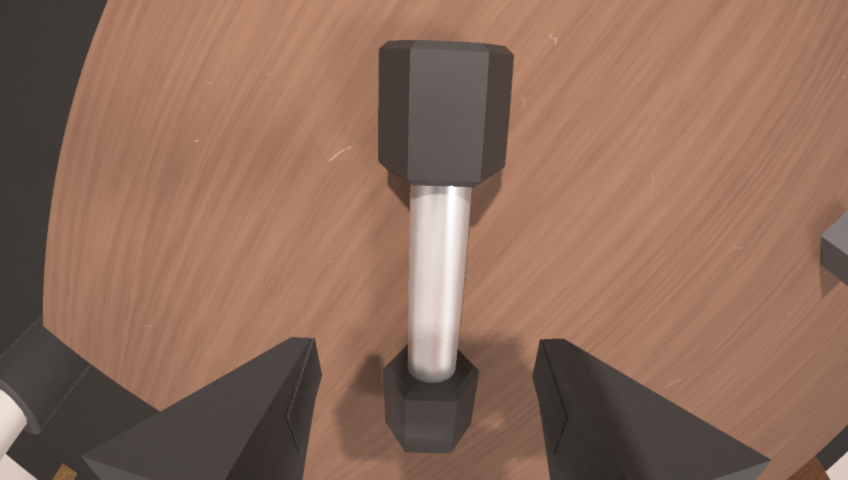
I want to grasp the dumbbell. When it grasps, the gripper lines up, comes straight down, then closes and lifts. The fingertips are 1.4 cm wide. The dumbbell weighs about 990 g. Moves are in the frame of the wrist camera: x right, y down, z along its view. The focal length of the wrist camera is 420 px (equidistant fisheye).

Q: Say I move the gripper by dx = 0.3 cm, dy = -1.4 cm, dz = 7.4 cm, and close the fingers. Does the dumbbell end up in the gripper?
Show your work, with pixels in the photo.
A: Open fingertips: [364, 282] and [499, 282]
Their height above the table: 2.0 cm
Way in: clear.
The fingers overlap it by 1.3 cm from their tips.
Width at the pads: 2.4 cm
Once gripped, the pads press on it head-on.
Weight: about 990 g
Center of mass: [436, 282], 0.1 cm horizontally from the middle of where it's gripped
The pads can hold that.
Answer: Yes
